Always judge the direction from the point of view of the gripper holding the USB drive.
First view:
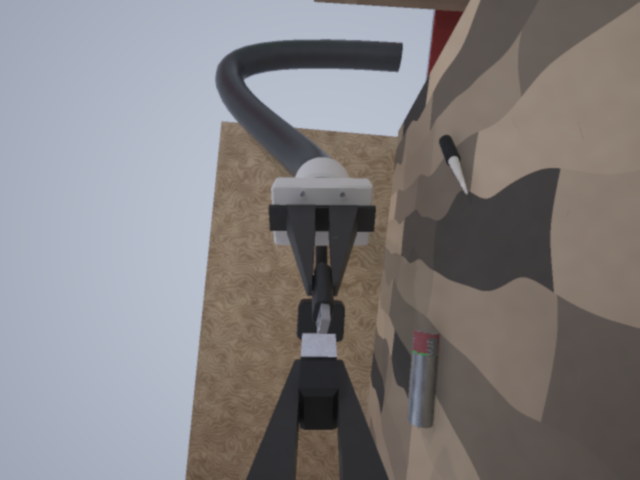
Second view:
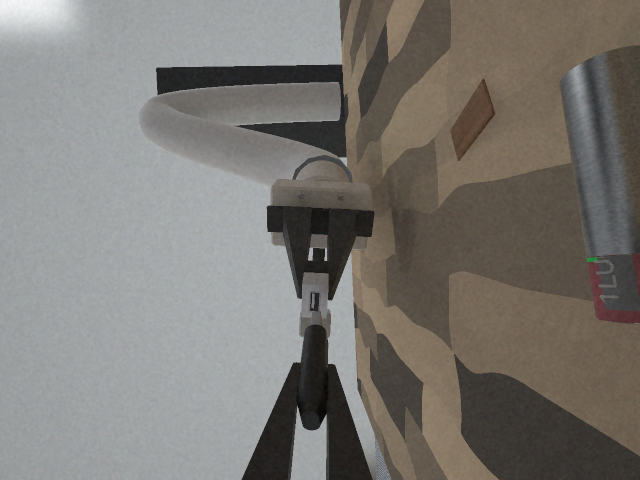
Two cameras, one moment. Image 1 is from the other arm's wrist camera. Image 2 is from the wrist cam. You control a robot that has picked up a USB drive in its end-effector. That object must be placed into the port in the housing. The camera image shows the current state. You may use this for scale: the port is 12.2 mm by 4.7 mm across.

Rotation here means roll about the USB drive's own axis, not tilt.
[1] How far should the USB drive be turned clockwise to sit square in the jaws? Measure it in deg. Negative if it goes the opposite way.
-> 11
